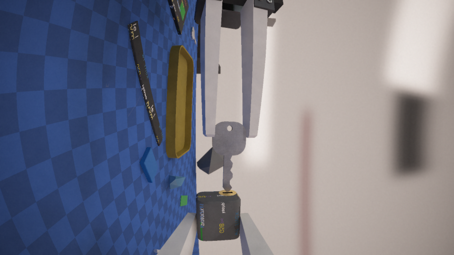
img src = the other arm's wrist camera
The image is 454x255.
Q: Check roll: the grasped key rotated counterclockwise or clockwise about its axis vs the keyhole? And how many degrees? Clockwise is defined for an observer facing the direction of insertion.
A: Can't tell exactly from this view: somewhere between 12° clockwise and 38° counterclockwise. A closer look or another angle would help.

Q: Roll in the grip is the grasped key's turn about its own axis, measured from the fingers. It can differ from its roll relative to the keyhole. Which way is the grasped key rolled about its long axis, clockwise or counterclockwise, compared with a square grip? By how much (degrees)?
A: Can't tell exactly from this view: somewhere between 29° clockwise and 21° counterclockwise. A closer look or another angle would help.

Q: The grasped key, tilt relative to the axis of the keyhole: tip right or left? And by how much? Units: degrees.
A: 2° left

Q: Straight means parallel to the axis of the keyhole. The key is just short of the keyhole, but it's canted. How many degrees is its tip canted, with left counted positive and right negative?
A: +2°

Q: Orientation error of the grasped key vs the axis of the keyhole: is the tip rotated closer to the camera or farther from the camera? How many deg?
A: 3° closer

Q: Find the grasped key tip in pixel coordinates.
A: [227, 191]

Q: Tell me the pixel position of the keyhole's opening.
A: [227, 192]

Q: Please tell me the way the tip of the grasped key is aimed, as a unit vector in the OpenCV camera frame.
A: [-0.03, 1.00, -0.02]

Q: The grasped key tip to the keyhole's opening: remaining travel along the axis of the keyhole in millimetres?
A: 0.6 mm

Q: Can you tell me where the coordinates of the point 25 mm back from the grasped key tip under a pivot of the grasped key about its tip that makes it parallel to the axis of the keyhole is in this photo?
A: [227, 157]

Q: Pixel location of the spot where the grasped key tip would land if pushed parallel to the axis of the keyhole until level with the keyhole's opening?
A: [227, 191]
